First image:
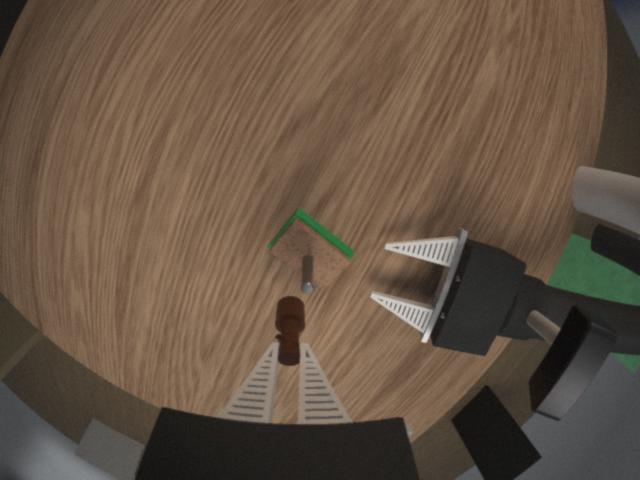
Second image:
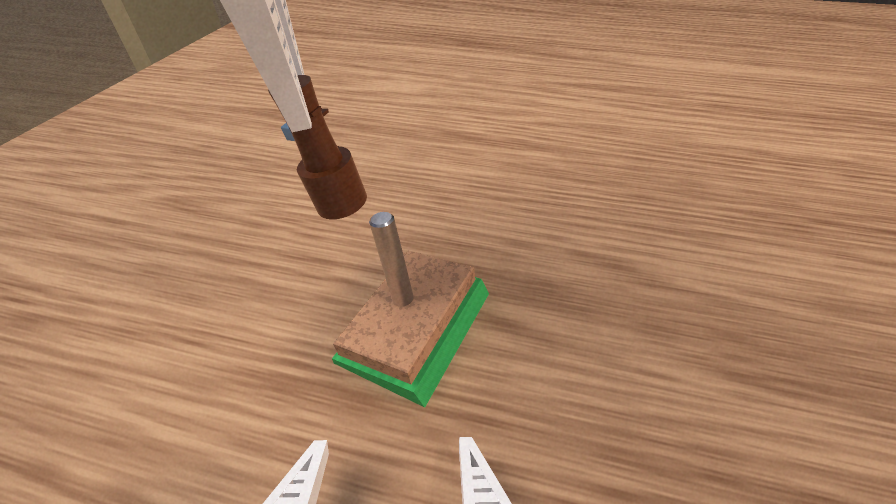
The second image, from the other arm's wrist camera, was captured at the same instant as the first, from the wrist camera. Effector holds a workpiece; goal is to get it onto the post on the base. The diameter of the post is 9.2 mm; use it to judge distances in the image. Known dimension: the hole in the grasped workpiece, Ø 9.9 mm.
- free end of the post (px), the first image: (307, 288)
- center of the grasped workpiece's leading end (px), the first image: (290, 306)
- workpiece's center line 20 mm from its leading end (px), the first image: (290, 327)
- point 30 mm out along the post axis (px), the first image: (306, 317)
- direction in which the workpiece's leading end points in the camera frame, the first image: [-0.07, -0.45, 0.89]
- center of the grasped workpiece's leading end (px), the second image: (342, 202)
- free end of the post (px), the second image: (381, 218)
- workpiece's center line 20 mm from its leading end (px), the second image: (322, 157)
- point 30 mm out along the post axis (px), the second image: (360, 142)
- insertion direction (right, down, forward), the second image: [0.12, 0.75, 0.66]
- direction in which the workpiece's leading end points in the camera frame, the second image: [0.18, 0.70, 0.69]
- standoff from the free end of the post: 2.5 mm
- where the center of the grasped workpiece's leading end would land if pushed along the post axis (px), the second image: (344, 208)
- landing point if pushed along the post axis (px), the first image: (290, 304)
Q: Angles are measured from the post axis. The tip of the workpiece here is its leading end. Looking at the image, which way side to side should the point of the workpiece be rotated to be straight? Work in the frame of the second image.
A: Left
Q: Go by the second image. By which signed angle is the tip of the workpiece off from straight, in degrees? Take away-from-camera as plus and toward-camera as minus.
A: +2°
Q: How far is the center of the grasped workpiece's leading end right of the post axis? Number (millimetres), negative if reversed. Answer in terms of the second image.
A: -11.9
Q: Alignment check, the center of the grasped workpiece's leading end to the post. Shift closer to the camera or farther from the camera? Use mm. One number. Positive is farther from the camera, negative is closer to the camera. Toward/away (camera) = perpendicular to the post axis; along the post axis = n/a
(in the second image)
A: -12.8
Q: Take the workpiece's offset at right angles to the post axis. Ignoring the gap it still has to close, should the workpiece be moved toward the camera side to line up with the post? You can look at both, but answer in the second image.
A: Yes
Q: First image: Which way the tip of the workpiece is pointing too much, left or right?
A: It points too much to the left.
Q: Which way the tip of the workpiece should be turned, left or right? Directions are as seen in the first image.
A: It should be turned to the right.
